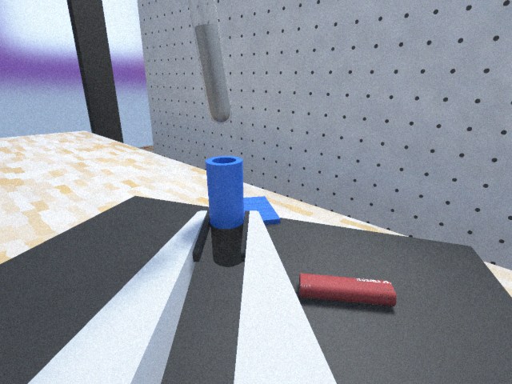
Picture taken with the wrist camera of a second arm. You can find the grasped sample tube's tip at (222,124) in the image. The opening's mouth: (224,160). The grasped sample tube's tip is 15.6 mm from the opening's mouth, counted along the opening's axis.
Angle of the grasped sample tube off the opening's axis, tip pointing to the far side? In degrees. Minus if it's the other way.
1
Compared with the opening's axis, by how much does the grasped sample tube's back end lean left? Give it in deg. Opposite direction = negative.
7
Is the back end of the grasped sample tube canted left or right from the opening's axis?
Left
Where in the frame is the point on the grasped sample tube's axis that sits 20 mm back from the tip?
(213,72)
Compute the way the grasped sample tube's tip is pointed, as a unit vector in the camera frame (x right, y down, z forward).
[0.12, 0.92, 0.38]
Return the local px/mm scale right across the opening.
2.3
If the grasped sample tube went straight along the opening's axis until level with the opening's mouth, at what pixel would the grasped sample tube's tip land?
(224,160)
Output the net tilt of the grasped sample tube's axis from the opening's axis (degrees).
7
